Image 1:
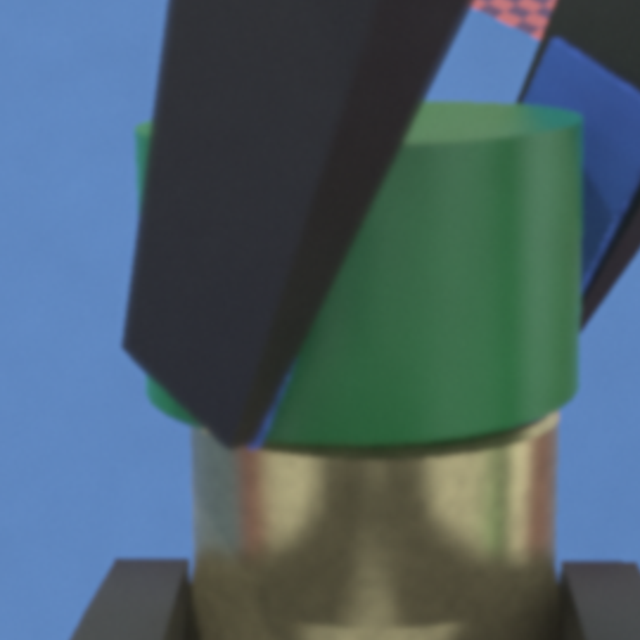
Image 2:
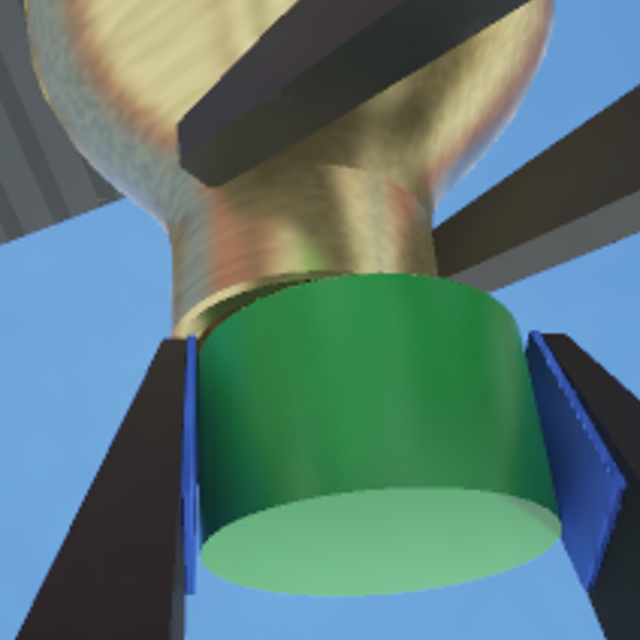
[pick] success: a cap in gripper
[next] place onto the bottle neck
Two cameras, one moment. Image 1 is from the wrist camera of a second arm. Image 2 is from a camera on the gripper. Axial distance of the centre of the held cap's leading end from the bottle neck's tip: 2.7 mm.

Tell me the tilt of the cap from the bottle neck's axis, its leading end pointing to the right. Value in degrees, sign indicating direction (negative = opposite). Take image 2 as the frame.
-1.0

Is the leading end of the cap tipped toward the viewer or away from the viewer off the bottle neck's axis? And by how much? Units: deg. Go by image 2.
toward, 0.2°

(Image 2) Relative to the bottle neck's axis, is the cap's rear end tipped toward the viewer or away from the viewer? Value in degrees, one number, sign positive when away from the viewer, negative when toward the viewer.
0.2

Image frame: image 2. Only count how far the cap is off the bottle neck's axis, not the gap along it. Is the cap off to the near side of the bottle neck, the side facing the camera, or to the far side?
near

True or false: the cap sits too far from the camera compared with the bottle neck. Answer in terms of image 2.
False
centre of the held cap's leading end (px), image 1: (361, 386)
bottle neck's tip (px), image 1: (373, 402)
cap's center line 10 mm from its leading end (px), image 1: (359, 267)
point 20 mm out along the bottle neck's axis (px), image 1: (373, 169)
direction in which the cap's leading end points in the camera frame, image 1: [0.03, 0.97, 0.24]
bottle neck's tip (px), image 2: (307, 353)
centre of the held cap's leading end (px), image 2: (355, 361)
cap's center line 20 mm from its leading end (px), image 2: (374, 533)
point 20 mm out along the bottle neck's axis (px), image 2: (317, 518)
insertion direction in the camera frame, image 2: [-0.01, -0.88, 0.47]
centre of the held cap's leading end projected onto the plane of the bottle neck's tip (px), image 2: (353, 340)
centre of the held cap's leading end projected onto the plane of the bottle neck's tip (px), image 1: (361, 418)
